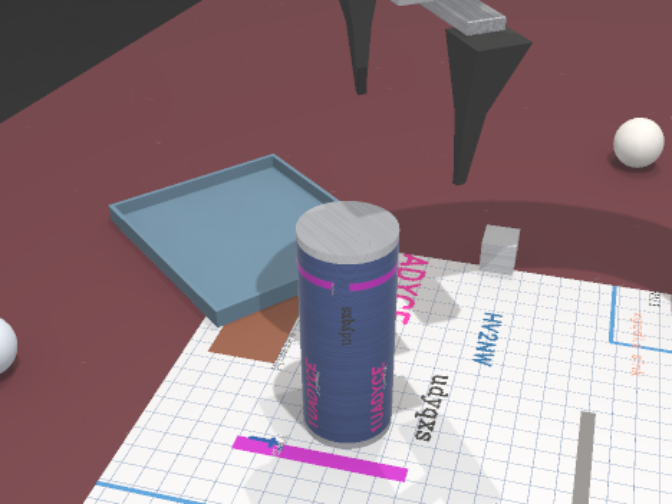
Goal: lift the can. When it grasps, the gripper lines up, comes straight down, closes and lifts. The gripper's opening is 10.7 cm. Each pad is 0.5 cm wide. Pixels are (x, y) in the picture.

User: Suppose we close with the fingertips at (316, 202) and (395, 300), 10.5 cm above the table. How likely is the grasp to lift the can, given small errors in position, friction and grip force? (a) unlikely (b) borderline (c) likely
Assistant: a
